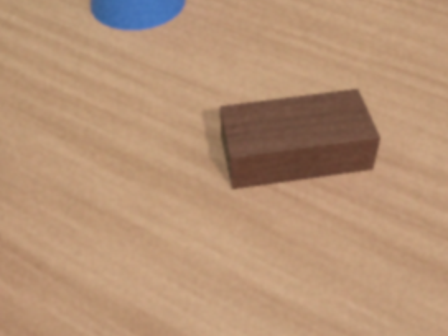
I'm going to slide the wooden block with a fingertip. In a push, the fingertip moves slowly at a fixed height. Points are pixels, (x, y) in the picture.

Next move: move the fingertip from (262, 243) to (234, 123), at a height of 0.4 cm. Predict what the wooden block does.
It slides, and turns clockwise by about 55° (seen from above).
